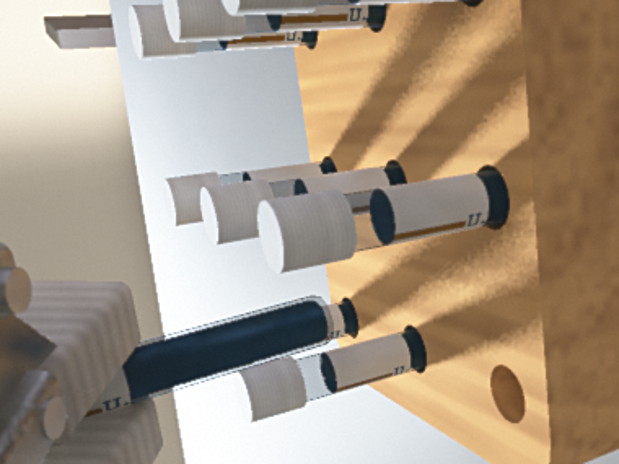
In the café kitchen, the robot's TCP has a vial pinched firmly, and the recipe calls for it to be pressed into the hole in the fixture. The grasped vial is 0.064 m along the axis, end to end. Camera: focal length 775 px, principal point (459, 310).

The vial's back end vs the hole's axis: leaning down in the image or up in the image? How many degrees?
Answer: down, 3°
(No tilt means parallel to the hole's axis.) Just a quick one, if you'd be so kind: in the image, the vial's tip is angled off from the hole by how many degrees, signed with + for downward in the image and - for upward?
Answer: -3°
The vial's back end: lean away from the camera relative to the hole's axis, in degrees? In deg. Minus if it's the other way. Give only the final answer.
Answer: -2
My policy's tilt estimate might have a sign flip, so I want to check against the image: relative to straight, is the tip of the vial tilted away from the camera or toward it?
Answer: The tip is tilted away from the camera.
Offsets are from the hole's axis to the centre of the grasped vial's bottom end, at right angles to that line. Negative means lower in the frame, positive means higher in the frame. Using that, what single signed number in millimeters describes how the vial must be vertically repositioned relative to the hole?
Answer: -20.2 mm
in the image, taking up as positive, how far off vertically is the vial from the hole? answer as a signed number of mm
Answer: +20.2 mm
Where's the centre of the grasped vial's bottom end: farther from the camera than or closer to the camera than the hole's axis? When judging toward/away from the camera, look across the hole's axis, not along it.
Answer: farther
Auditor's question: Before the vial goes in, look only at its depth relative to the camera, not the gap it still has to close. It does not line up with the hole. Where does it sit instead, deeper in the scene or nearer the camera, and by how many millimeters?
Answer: Deeper in the scene, 7.4 mm
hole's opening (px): (507, 394)
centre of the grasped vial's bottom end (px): (323, 318)
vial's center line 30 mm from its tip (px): (131, 374)
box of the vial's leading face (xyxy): [313, 296, 334, 340]
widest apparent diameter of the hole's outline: 61 px
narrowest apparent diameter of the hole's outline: 30 px
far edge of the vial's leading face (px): (316, 322)
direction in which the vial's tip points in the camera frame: [0.82, -0.26, 0.51]
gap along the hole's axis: 24.9 mm
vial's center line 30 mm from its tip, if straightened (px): (128, 365)
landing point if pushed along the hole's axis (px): (454, 287)
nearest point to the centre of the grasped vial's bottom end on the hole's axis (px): (373, 438)
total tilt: 3°
